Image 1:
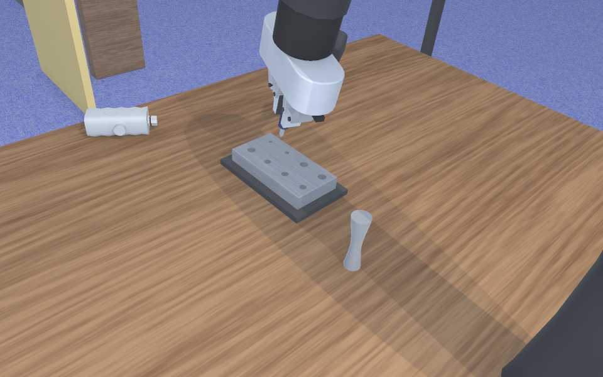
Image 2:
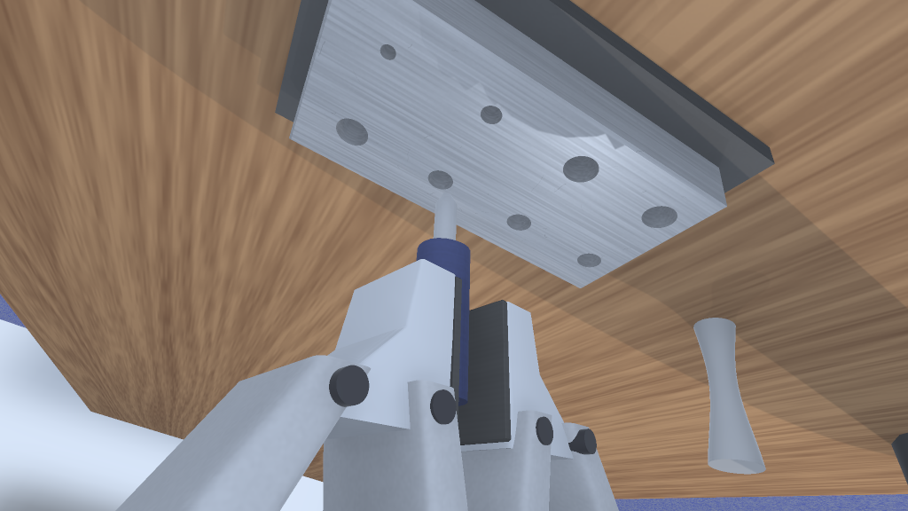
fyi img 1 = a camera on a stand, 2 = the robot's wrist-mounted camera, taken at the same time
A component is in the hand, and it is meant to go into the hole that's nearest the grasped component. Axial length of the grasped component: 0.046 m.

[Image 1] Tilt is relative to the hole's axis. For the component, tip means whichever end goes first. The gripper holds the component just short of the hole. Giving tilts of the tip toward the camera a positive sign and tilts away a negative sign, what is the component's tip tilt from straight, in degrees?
-9°
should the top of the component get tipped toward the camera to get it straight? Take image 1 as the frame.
no
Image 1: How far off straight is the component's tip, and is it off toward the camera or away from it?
9°, away from the camera
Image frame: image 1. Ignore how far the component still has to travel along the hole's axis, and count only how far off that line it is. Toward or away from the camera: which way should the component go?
Away from the camera
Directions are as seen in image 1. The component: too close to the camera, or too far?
Too close
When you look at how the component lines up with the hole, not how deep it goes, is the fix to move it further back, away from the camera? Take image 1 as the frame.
Yes
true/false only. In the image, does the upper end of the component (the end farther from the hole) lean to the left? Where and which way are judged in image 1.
false
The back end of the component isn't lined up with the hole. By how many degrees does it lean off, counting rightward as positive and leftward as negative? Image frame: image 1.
+7°
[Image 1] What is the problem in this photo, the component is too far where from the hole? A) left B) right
A
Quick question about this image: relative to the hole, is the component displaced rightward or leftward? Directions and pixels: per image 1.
It's displaced leftward.
